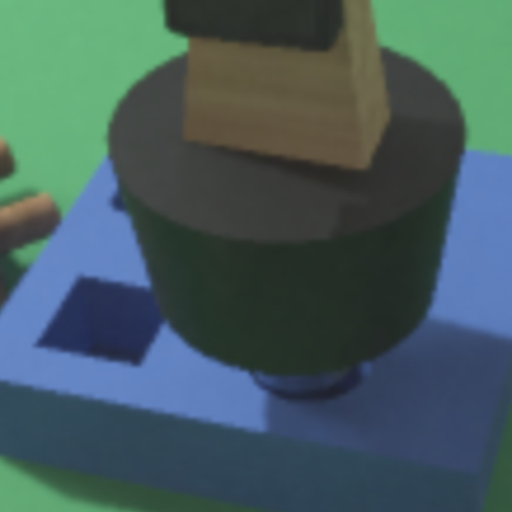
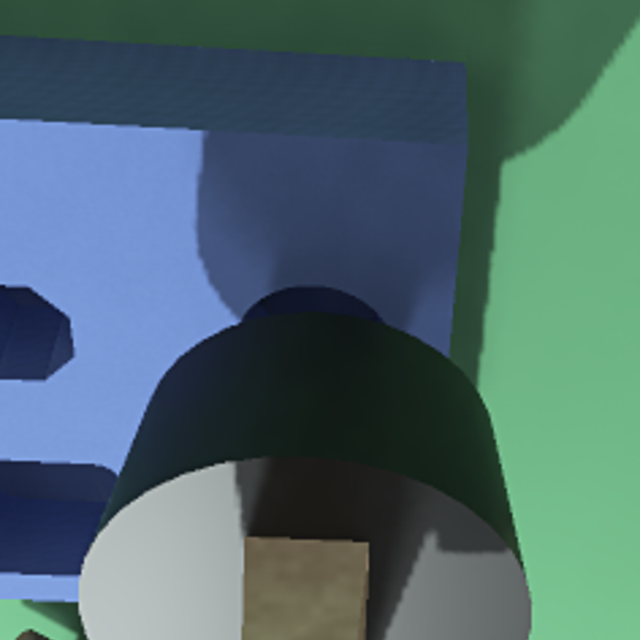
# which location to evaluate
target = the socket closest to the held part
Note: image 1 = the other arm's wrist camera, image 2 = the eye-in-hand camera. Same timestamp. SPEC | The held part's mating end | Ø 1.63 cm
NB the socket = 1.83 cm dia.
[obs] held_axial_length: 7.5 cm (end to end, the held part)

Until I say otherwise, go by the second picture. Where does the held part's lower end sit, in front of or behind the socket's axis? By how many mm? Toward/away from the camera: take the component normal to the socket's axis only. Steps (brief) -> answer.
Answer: The second picture: leading end at (327, 366), socket at (313, 349)
The first picture: leading end at (300, 353), socket at (309, 357)
Let g be the gap along the axis, d the offset away from the second picture's camera, and s the offset to the right in the second picture
s ≈ 1.7 mm
In the second picture it looks 1.8 mm out along the axis: 0.64 g + 0.77 d - 0.01 s = 1.8
In the first picture it looks -1.2 mm across the axis (right is positive): -0.93 d - 0.37 s = -1.2
Solving: g = 2.1 mm, d = 0.6 mm
Answer: behind, 0.6 mm

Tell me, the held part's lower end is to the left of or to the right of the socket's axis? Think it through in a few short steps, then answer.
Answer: Leading end at (327, 366), socket at (313, 349)
Gap along the axis ≈ 2.1 mm
Pushed straight in, it lands at (328, 354)
Its miss has a component of 14.7 px to the right
Scale that way ≈ 8.64 px/mm
Offset = 14.7 / 8.64 = 1.7 mm
Answer: right
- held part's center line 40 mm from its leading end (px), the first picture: (287, 114)
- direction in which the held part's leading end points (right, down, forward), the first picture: [-0.02, 0.67, 0.74]
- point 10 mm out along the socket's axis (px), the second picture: (308, 406)
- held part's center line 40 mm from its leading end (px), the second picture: (305, 634)
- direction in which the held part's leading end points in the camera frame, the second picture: [0.00, -0.70, 0.71]
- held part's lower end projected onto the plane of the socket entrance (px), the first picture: (301, 364)
